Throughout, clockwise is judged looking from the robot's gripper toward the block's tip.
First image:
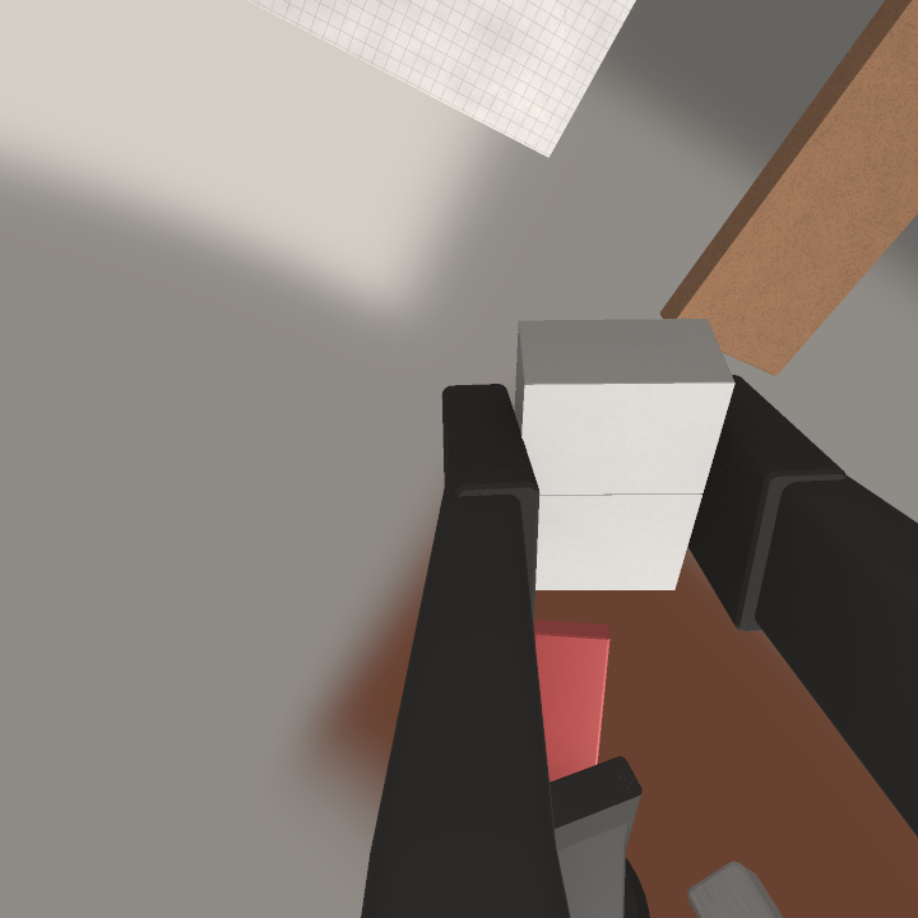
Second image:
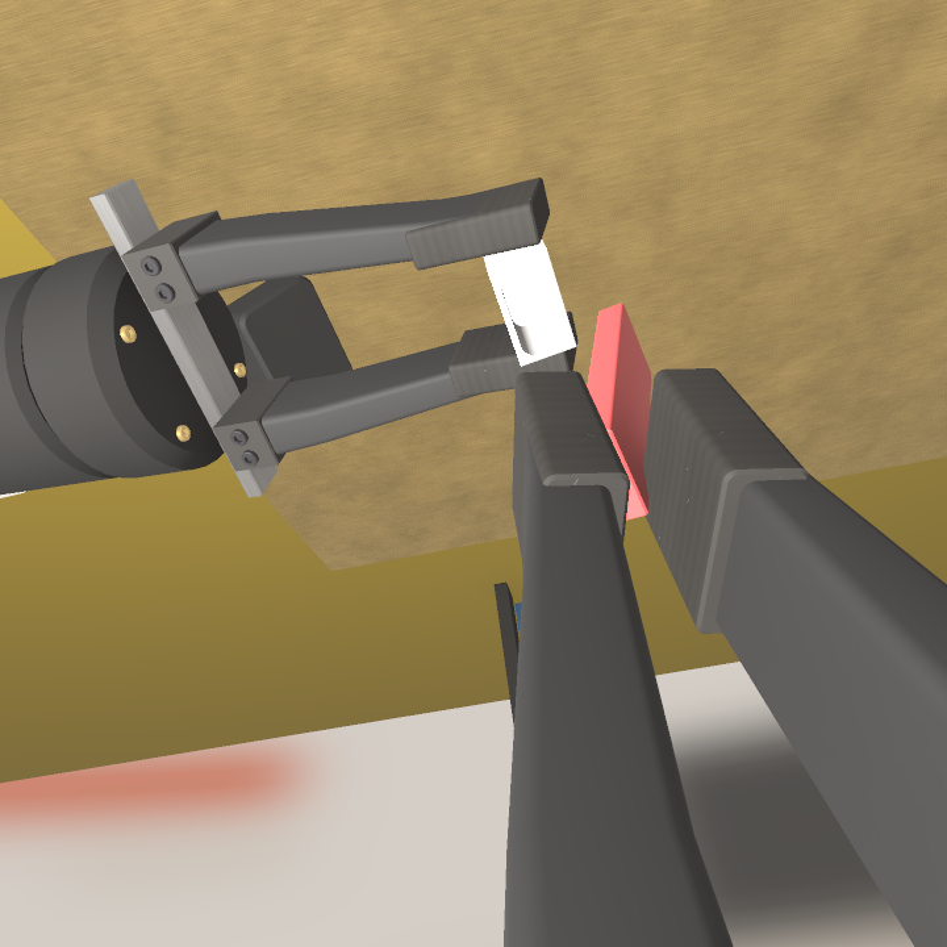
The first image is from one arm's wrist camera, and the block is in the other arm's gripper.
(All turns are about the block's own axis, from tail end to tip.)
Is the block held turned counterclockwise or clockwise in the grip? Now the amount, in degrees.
27° counterclockwise

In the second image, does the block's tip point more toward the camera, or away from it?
away

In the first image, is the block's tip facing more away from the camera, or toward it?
toward

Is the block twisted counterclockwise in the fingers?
yes
